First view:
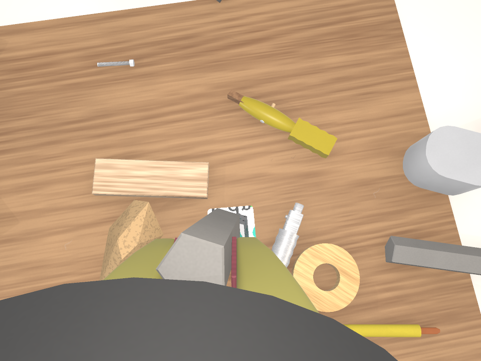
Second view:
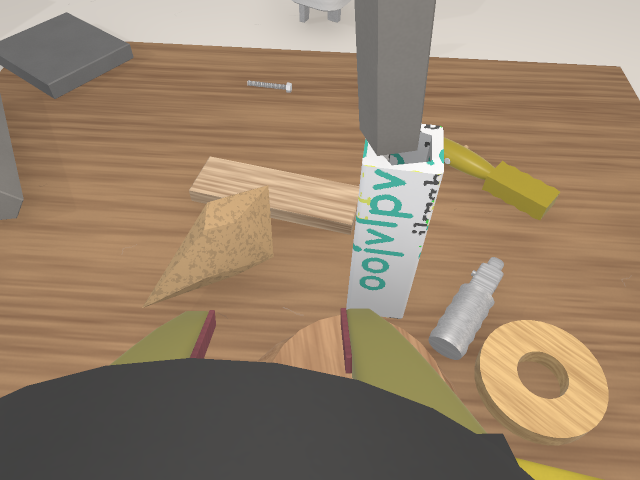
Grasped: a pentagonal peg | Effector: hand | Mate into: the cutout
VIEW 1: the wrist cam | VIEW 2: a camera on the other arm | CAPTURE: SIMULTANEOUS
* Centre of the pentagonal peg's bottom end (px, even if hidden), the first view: [223, 226]
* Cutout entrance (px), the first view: [231, 229]
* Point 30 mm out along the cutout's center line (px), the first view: [232, 222]
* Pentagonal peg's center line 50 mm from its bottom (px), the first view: [212, 241]
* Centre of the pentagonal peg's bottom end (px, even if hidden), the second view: [392, 133]
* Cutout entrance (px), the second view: [404, 145]
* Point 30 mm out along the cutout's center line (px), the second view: [422, 47]
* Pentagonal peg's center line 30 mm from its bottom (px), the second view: [396, 47]
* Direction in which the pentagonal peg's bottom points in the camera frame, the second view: [0.10, 0.48, 0.87]
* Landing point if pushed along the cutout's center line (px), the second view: [391, 140]
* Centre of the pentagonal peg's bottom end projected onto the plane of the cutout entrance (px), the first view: [224, 227]

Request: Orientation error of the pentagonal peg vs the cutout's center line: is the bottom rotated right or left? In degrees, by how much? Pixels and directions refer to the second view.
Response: Right, 4°

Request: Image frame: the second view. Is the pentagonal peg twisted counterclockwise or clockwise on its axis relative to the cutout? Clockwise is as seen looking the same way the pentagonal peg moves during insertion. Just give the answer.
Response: Clockwise

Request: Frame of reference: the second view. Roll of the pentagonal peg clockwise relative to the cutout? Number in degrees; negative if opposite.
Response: 4

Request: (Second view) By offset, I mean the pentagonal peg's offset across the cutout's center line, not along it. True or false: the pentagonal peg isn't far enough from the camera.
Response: False

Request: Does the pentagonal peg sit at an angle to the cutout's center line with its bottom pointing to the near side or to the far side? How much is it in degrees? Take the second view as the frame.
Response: Far side, 12°

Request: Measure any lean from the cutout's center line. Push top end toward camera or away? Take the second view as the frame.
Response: away

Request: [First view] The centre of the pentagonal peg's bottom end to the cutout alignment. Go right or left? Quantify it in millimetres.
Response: Right, 3.9 mm

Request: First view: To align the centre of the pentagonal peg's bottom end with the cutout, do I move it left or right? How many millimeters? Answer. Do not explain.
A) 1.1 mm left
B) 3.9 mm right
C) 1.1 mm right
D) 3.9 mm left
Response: B
